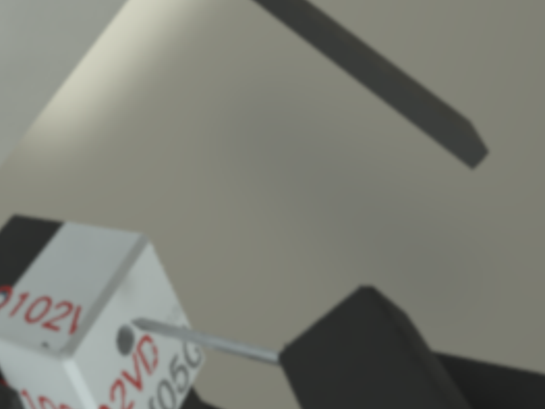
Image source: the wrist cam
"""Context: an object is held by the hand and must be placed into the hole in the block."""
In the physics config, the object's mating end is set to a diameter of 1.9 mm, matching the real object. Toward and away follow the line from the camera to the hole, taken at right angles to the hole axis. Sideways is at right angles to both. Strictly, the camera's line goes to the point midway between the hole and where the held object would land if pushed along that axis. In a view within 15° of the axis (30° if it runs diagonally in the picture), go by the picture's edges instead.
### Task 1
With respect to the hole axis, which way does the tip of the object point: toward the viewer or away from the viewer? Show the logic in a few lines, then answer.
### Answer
Tip at [130, 321]
20 mm back along its center line: [220, 343]
If it were straight, that would be at [237, 348]
The difference has a component of 15.2 px toward the viewer
At about 3.94 px/mm, that's 15.2 / 3.94 = 3.9 mm
Its tail end leans asin(3.9 / 20) = 11° that way, so its tip points away from the viewer
Answer: away
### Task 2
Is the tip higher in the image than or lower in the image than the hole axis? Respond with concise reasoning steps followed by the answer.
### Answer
Tip at [130, 321], hole at [125, 339]
Gap along the axis ≈ 1.0 mm
Pushed straight in, it lands at [126, 319]
Its miss has a component of 19.6 px toward the top of the picture
Scale that way ≈ 6.78 px/mm
Offset = 19.6 / 6.78 = 2.9 mm
Answer: higher
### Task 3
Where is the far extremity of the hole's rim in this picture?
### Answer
[134, 342]
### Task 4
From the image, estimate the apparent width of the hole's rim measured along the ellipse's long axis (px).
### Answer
32
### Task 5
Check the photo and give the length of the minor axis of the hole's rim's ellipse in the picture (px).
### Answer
18
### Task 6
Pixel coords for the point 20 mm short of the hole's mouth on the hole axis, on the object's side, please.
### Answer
[231, 369]
